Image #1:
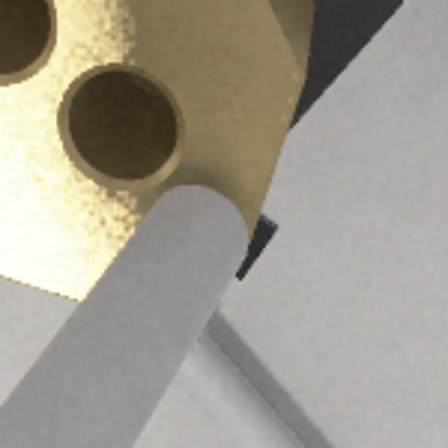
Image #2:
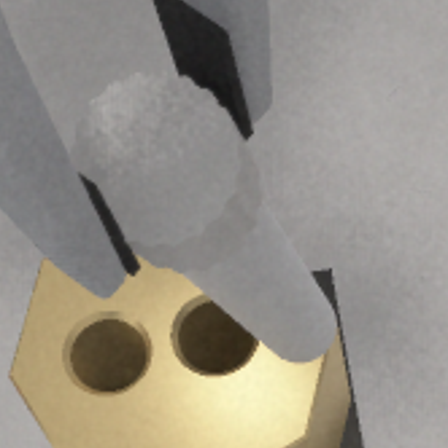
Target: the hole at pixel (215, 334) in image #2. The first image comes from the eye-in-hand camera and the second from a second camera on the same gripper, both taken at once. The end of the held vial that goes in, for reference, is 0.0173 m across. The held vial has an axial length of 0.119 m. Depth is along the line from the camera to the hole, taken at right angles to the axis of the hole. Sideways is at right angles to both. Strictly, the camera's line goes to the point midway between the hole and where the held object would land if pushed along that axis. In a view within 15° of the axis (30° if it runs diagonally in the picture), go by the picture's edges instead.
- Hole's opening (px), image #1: (121, 129)
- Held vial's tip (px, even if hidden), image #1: (201, 230)
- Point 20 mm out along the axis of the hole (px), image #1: (101, 168)
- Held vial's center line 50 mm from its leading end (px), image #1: (93, 391)
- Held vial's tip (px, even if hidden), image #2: (300, 326)
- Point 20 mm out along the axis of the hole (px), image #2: (198, 297)
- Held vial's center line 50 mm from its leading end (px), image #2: (259, 279)
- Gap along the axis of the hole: 0.36 cm
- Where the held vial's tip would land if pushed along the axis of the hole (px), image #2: (301, 332)
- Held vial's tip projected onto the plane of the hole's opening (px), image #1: (203, 222)

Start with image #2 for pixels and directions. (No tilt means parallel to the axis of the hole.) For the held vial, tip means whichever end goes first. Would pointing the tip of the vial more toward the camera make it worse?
No

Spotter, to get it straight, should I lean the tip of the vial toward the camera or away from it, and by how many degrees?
Toward the camera, 11°

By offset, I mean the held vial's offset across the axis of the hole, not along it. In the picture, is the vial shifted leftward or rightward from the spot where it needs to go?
It's shifted rightward.

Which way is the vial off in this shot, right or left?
It's off to the right.

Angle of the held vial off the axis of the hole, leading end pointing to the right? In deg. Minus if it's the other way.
+7

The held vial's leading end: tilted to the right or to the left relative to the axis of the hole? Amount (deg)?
Right, 7°

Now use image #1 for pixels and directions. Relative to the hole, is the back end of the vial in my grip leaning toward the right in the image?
No

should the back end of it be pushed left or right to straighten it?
right
